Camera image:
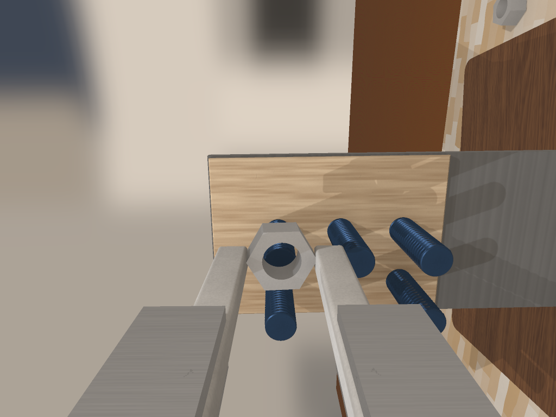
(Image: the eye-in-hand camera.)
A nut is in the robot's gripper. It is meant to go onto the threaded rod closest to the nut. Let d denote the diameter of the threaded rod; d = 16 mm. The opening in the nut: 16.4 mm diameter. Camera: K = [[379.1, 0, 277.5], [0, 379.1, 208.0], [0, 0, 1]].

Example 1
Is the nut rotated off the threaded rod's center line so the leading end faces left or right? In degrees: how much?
2.8 degrees left

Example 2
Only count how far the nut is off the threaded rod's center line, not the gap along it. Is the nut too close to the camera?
Yes.

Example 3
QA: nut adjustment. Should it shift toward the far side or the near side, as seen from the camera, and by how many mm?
Far side, 8 mm

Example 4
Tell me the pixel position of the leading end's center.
(279, 249)

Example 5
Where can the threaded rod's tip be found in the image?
(280, 264)

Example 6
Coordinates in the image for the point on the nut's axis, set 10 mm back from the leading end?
(281, 258)

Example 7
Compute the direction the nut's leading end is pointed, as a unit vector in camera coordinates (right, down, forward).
[-0.07, -0.25, 0.97]

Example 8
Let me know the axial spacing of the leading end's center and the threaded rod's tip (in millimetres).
3

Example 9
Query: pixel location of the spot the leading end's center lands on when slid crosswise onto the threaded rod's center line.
(280, 266)

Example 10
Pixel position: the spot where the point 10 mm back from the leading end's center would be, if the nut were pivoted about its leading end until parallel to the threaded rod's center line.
(280, 258)

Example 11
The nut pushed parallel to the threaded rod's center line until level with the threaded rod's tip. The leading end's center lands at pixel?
(279, 247)

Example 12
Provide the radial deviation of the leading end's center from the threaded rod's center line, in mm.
8
